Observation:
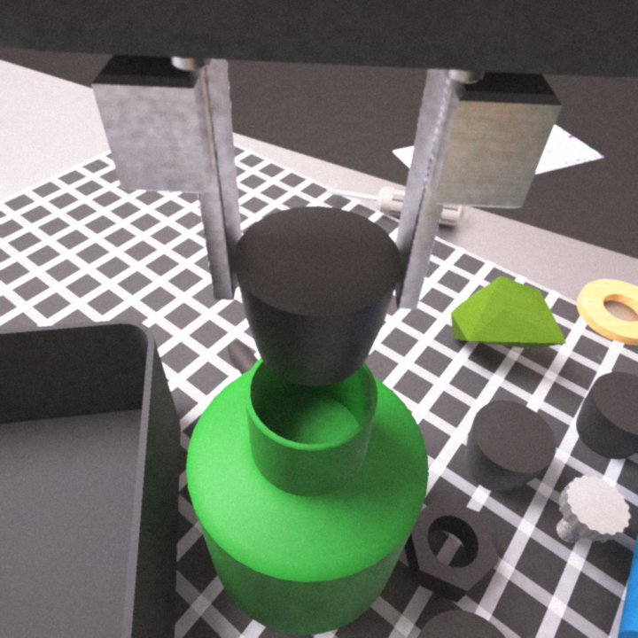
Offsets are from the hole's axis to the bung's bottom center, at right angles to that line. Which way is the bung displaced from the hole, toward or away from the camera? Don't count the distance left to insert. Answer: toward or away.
away
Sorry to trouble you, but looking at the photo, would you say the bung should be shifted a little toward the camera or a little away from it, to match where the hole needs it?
toward
